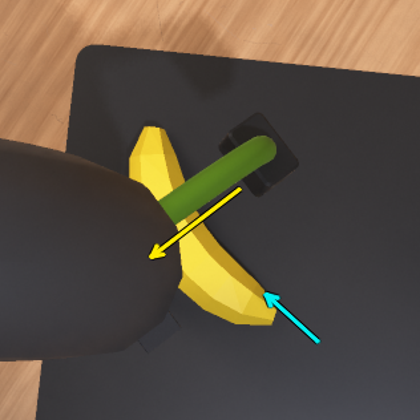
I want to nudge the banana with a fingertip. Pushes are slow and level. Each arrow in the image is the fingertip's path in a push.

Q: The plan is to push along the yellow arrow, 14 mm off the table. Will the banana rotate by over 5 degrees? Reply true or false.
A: true
